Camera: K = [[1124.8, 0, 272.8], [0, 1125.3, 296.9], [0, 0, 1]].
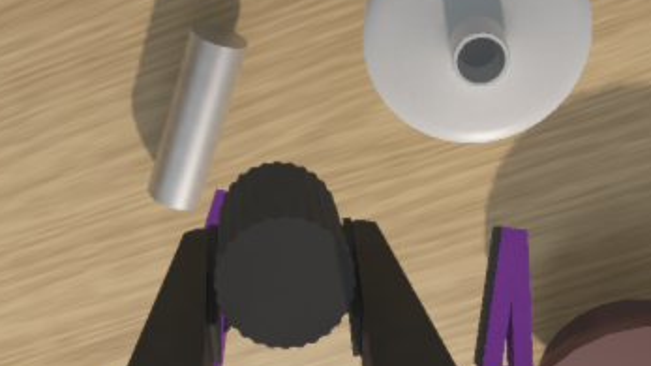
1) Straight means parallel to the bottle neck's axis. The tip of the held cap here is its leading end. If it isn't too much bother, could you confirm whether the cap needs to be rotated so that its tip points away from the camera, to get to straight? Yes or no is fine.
No
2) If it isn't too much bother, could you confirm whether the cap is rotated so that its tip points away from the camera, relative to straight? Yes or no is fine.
Yes
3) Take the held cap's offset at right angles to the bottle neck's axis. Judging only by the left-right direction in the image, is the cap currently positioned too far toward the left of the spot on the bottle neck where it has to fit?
Yes
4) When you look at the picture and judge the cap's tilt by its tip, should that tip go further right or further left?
The tip should go further right.
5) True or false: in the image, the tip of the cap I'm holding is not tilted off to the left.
False
